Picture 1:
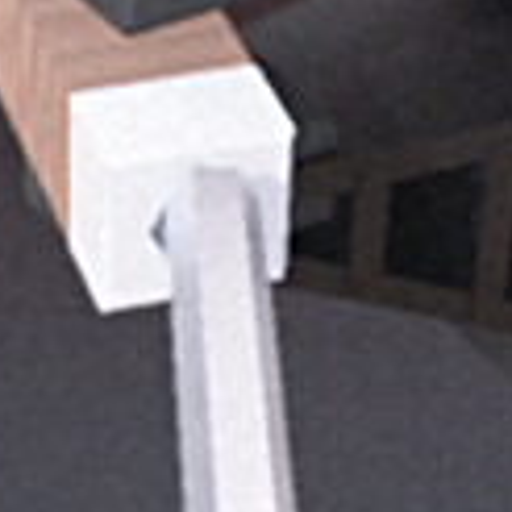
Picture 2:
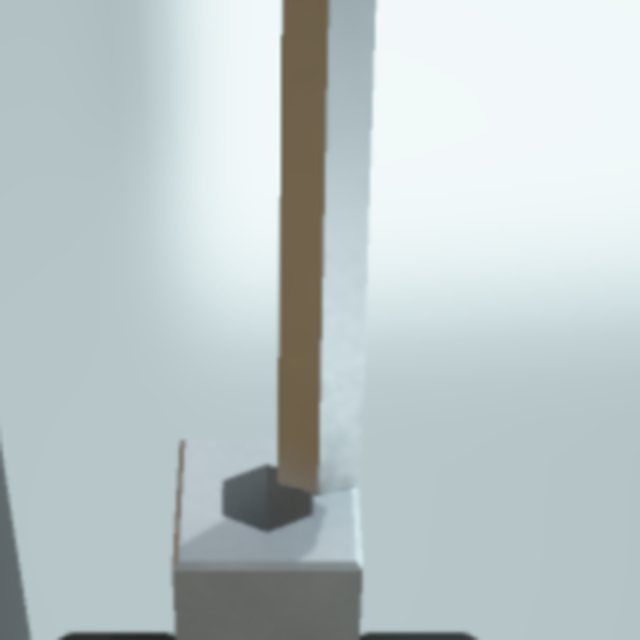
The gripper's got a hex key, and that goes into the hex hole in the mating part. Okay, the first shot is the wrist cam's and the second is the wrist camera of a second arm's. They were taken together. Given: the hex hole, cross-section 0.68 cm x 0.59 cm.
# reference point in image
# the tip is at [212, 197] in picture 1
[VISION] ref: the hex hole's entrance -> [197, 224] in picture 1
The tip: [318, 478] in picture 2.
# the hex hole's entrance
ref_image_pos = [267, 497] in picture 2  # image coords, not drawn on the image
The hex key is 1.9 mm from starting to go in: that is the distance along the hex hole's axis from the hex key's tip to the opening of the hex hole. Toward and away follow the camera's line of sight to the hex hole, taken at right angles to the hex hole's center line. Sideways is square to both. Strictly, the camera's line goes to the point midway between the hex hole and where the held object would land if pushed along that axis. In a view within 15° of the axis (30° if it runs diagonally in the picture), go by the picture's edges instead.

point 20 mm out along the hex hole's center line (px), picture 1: [296, 406]
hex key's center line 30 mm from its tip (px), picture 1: [238, 496]
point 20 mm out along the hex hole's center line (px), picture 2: [266, 231]
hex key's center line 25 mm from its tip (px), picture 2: [326, 81]
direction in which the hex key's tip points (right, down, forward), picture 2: [0.01, 0.89, 0.46]
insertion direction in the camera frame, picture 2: [0.02, 0.74, 0.67]
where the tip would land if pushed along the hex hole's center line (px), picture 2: [317, 500]
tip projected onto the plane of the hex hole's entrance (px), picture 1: [203, 181]
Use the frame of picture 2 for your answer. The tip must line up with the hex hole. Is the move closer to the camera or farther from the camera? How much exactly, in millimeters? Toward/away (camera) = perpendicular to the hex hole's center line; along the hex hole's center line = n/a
0 mm
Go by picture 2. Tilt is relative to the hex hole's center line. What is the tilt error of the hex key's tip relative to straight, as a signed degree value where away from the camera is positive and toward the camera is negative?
-14.7°
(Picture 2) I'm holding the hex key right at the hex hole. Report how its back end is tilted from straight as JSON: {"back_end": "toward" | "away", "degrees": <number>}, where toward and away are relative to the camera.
{"back_end": "away", "degrees": 14.7}
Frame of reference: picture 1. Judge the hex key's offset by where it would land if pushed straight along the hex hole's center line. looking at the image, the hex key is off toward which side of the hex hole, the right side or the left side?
the right side
